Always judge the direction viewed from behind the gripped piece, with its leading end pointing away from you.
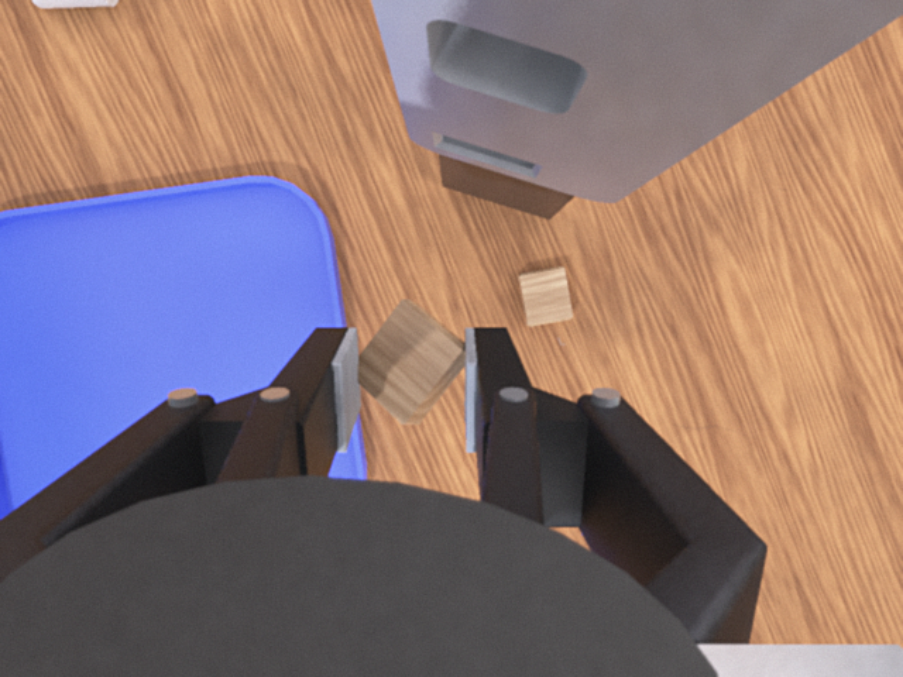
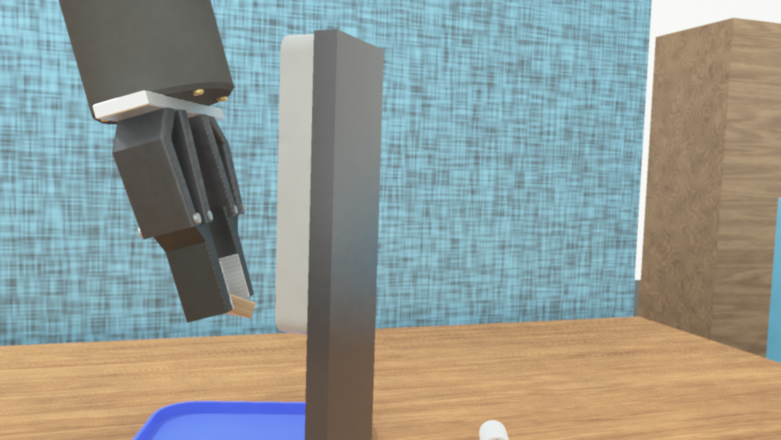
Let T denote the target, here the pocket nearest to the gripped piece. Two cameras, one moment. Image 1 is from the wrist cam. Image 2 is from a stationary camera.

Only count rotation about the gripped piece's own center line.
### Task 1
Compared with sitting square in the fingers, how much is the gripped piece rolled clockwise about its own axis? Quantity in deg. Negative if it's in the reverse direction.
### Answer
-26
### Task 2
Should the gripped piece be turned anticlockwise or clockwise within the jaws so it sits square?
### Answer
clockwise
